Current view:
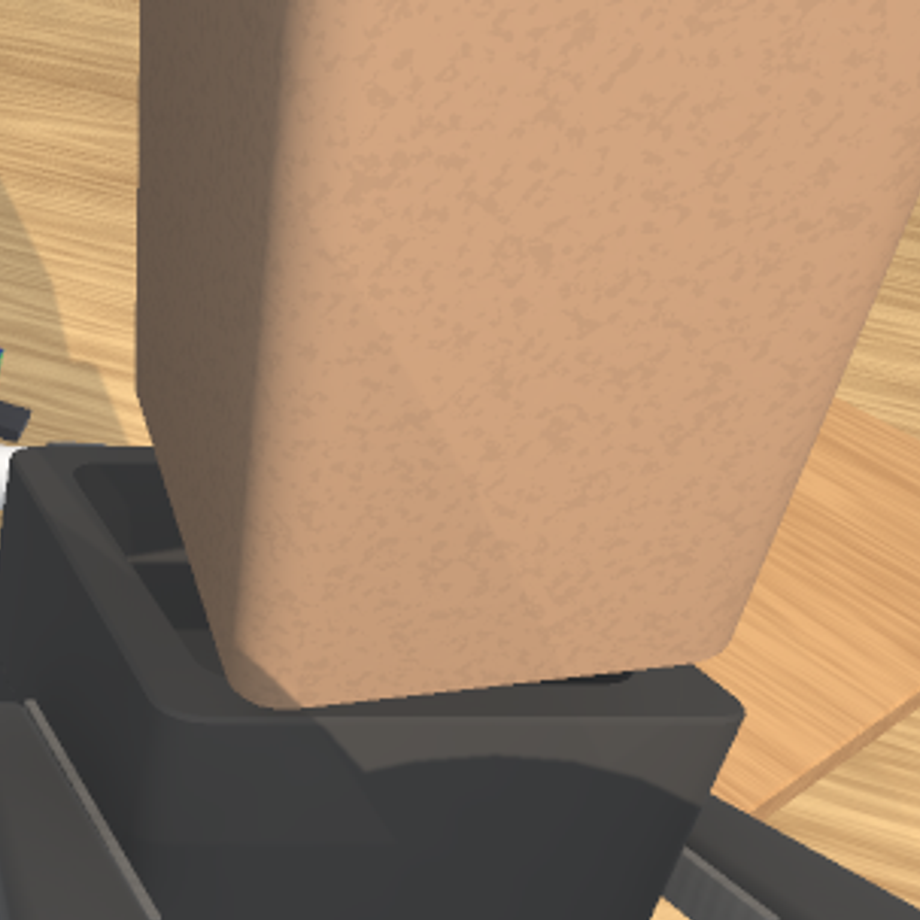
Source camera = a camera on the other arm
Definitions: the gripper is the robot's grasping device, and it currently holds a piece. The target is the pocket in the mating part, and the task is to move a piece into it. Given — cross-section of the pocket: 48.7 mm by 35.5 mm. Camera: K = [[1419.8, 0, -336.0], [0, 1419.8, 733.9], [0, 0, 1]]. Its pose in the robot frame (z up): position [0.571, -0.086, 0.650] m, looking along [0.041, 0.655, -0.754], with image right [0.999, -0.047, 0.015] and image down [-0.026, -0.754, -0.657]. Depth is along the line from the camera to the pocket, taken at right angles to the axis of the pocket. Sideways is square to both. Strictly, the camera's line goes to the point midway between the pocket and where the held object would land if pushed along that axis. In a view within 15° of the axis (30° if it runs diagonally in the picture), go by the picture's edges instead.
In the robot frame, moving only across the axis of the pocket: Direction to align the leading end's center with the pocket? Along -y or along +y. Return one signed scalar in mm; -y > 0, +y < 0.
-8.2
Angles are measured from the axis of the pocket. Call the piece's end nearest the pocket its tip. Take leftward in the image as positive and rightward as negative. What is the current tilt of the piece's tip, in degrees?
-5°
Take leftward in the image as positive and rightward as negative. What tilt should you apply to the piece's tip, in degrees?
5°
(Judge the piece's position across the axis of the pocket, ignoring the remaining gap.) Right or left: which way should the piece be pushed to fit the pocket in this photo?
It should be pushed to the left.
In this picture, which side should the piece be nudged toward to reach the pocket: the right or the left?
It should be nudged toward the left.
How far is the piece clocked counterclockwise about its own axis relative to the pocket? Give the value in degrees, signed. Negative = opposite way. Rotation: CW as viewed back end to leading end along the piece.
-4
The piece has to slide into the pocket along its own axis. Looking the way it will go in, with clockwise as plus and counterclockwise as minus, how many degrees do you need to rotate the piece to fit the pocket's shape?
-4°
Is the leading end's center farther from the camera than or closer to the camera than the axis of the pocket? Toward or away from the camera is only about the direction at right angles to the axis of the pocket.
closer
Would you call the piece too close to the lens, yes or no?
Yes
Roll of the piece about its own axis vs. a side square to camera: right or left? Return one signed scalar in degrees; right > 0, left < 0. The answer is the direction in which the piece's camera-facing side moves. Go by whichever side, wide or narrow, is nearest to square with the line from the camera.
21
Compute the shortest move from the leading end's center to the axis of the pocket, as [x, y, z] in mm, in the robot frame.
[-0.1, 8.2, -2.6]
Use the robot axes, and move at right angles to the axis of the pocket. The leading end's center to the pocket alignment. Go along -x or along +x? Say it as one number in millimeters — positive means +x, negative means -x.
-0.1
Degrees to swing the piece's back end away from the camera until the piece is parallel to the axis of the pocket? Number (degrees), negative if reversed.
19
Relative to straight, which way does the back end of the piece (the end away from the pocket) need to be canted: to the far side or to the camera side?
Far side
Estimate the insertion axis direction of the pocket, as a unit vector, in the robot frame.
[0.00, -0.30, -0.95]
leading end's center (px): (388, 490)
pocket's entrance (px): (314, 556)
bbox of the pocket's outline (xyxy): [63, 462, 657, 684]
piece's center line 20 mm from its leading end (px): (425, 277)
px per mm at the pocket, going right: 11.5
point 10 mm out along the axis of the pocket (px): (341, 454)
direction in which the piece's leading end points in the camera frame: [0.22, 0.68, 0.70]
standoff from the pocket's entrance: 10.1 mm
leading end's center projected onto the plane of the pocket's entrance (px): (358, 596)
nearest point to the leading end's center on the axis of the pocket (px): (341, 453)
